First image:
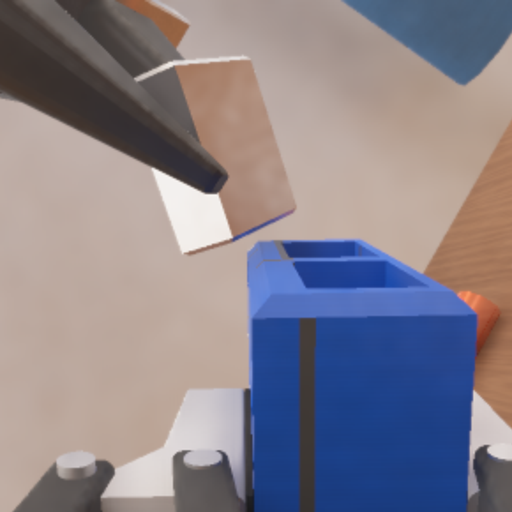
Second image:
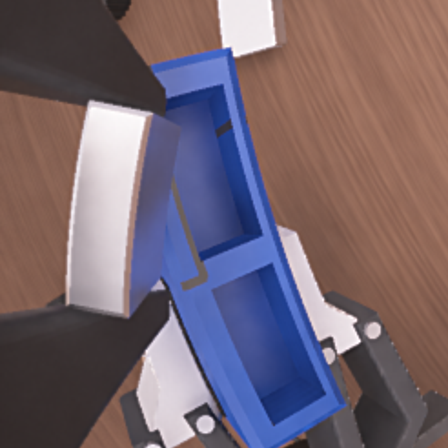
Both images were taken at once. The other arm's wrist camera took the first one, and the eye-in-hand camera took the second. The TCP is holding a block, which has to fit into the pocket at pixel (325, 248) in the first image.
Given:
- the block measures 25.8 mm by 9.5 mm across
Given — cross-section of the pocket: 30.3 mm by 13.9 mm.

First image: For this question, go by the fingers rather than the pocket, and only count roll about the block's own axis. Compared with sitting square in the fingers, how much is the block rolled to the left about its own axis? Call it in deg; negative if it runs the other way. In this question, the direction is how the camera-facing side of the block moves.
11
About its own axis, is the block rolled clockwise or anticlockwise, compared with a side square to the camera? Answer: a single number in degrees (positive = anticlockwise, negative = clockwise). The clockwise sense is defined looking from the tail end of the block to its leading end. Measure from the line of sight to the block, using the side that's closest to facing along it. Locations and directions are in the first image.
-28
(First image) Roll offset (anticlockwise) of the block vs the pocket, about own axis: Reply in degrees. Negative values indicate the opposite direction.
-27
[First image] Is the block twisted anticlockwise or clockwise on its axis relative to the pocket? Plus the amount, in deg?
27° clockwise
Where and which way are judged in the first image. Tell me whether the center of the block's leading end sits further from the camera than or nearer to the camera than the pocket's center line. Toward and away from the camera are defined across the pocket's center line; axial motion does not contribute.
nearer
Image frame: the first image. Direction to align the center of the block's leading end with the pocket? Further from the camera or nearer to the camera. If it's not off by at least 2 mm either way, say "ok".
ok
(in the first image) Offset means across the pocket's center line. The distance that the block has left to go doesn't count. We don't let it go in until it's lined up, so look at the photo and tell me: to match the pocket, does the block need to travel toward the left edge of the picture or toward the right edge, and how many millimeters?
Toward the right edge, 13.7 mm
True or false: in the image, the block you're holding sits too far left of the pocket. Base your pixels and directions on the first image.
True
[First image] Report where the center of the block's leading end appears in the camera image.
[244, 233]
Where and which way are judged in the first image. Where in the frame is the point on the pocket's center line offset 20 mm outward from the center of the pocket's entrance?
[326, 124]
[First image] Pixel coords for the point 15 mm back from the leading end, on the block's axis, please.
[214, 144]
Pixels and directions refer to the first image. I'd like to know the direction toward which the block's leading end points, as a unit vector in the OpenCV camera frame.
[0.32, 0.91, 0.26]
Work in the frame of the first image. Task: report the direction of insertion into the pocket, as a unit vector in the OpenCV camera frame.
[0.02, 0.96, 0.28]
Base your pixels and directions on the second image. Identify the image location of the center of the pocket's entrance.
[208, 170]
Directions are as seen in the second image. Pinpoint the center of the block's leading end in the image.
[145, 198]
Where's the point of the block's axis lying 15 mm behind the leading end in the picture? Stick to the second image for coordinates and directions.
[124, 204]
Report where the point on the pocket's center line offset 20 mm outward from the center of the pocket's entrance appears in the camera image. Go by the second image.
[232, 160]
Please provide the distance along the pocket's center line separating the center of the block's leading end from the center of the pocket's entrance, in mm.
2.9
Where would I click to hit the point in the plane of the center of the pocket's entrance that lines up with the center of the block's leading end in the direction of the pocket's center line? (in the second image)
[144, 198]
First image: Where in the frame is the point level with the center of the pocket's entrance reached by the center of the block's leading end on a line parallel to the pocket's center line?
[244, 250]
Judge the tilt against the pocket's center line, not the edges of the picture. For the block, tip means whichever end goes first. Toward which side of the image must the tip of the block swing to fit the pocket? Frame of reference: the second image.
Left
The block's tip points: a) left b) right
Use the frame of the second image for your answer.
b
